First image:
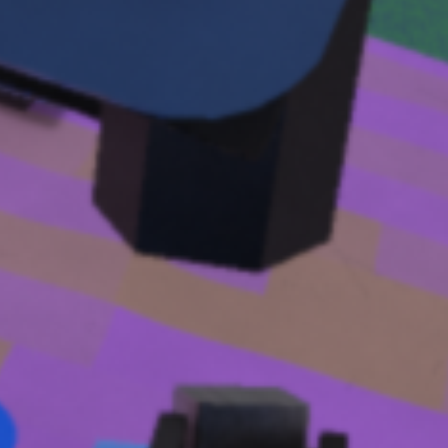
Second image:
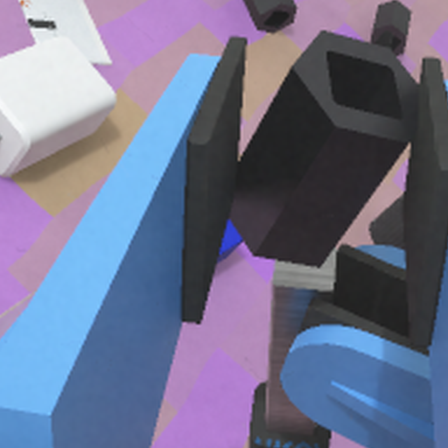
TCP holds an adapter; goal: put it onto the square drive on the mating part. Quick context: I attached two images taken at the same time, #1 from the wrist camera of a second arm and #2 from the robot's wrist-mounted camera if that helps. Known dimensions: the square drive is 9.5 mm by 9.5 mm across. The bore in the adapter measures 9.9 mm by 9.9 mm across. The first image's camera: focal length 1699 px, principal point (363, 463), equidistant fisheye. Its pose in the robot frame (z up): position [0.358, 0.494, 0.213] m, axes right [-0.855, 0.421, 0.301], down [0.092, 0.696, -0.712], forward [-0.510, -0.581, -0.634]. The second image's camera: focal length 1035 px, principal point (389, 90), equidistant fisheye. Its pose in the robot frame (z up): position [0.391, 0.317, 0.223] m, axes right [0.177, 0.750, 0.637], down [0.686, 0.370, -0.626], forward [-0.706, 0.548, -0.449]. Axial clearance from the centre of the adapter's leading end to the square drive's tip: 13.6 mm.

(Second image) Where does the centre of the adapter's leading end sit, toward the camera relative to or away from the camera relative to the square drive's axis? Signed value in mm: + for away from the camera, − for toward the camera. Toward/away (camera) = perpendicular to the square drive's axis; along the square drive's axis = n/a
-2.5
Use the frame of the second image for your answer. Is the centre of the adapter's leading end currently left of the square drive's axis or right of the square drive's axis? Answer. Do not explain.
Left
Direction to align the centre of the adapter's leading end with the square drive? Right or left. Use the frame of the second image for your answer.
Right
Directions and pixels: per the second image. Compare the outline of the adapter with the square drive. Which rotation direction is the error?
Counterclockwise
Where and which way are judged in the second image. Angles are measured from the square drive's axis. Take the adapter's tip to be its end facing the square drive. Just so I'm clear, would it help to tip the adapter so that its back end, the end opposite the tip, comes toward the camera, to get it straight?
No
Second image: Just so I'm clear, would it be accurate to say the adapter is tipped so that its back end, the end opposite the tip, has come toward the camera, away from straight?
Yes
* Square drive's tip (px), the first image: (240, 394)
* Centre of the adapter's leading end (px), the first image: (210, 224)
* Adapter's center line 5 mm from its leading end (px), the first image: (217, 168)
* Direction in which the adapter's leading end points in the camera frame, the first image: [-0.16, 0.85, 0.50]
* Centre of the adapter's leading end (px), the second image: (281, 214)
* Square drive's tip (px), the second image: (305, 265)
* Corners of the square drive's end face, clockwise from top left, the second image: (277, 239), (337, 246), (333, 291), (271, 285)
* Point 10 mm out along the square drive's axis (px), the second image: (309, 221)
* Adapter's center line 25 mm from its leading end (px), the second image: (354, 99)
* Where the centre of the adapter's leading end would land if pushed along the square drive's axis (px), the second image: (277, 275)
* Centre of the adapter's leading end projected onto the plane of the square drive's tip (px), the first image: (198, 385)
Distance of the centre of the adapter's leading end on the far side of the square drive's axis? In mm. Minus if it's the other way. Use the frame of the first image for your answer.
3.2
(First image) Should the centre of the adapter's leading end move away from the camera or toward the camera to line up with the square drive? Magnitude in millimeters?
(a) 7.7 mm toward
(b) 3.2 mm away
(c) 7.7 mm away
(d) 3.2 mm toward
d
